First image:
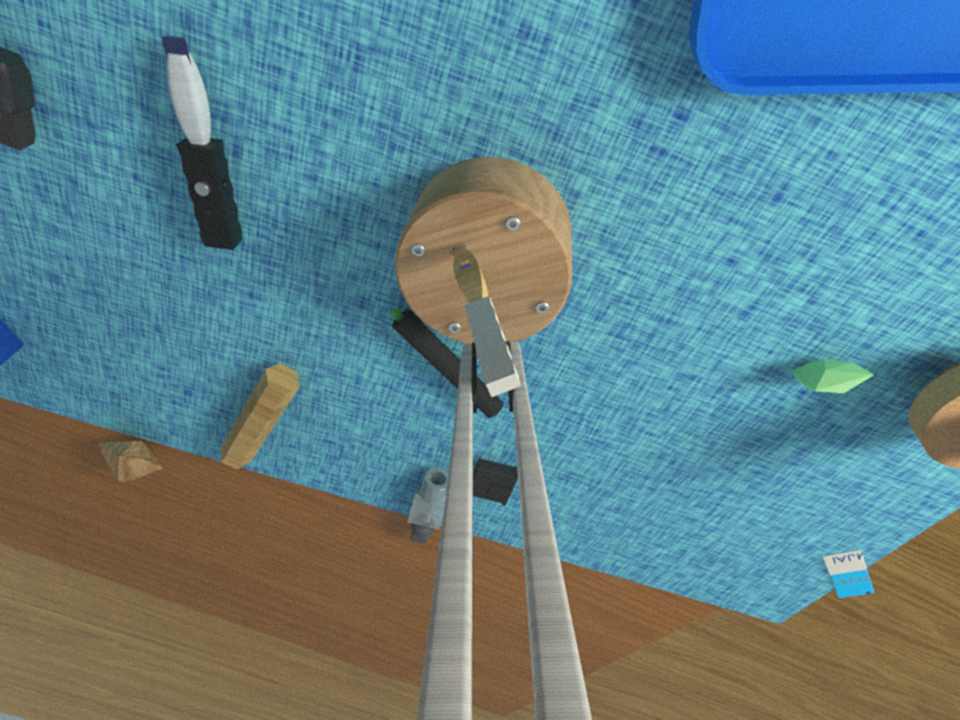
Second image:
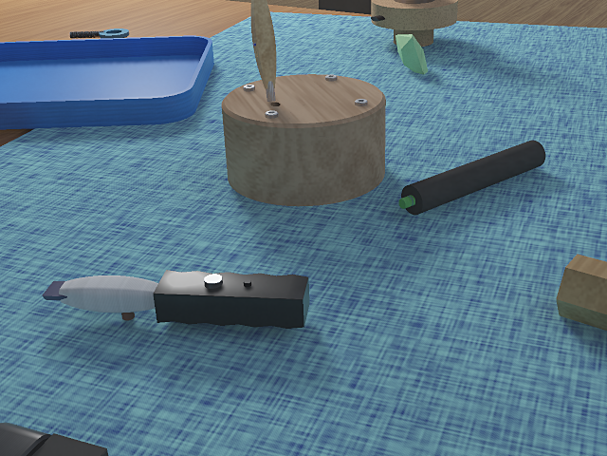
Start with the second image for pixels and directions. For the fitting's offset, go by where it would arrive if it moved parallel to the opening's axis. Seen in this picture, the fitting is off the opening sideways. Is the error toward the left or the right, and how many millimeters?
Toward the left, 1.5 mm
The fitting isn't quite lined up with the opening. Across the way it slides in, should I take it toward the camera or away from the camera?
toward
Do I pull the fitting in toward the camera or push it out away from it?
Pull it in toward the camera, 1.6 mm.
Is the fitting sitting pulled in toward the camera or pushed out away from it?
Pushed out away from the camera, 1.6 mm.
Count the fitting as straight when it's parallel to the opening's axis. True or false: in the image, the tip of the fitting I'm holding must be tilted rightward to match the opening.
False
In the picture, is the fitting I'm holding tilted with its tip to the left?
No
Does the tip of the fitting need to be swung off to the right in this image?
No.
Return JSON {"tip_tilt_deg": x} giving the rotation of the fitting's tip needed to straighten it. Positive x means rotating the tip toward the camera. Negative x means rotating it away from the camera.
{"tip_tilt_deg": -16}
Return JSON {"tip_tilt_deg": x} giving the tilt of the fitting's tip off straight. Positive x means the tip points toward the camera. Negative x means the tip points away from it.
{"tip_tilt_deg": 16}
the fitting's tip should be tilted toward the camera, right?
no
